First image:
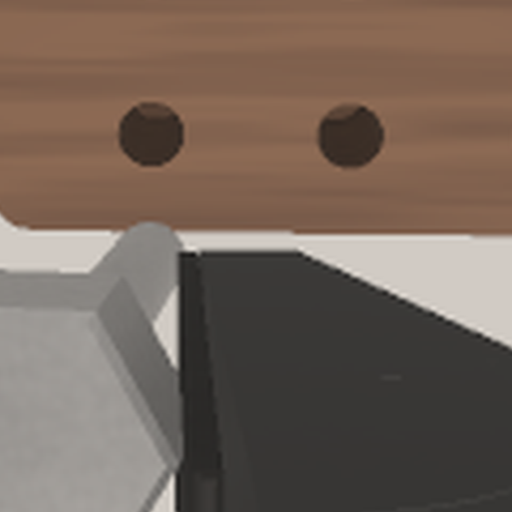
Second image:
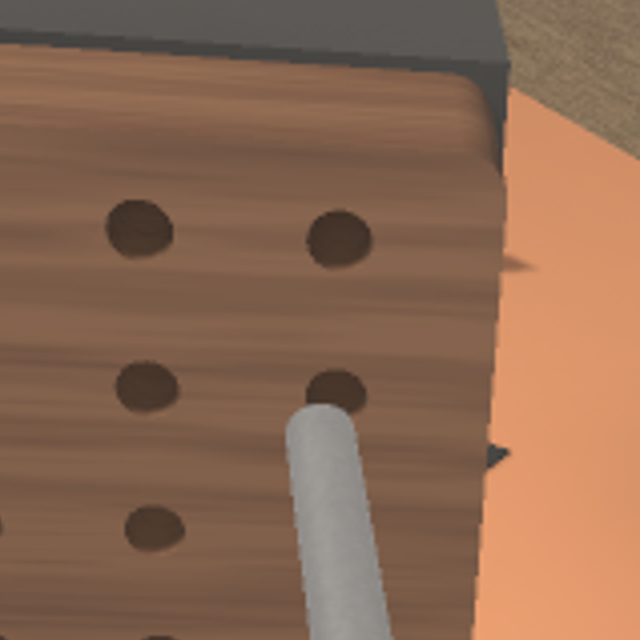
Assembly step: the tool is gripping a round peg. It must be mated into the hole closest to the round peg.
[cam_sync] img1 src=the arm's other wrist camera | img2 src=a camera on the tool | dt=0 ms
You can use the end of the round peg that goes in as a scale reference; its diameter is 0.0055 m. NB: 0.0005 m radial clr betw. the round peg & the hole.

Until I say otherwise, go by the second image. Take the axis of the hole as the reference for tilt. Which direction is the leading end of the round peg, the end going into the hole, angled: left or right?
left

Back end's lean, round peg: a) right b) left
a

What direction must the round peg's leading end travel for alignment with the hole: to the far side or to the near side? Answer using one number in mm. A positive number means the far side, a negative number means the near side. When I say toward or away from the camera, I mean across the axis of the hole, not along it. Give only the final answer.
+0.2

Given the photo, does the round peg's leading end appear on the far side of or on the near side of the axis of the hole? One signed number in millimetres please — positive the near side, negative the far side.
+0.2

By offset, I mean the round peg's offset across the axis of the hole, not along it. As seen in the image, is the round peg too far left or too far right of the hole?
Too far left

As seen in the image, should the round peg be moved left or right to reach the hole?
Right

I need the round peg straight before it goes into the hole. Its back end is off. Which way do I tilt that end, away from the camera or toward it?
Toward the camera.
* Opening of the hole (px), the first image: [151, 134]
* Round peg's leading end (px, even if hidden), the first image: [151, 256]
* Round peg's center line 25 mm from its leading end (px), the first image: [97, 332]
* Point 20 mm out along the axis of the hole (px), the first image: [144, 186]
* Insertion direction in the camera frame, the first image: [0.04, -0.15, 0.99]
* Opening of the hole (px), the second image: [339, 241]
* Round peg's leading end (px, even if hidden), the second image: [319, 429]
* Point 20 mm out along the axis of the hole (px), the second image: [336, 326]
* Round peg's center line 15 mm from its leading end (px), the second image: [336, 543]
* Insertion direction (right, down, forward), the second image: [-0.09, -0.58, 0.81]
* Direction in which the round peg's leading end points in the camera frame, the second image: [-0.18, -0.66, 0.73]
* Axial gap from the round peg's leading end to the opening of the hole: 40.2 mm
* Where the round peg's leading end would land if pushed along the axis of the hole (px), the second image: [328, 238]
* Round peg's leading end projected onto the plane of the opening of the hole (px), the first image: [162, 137]
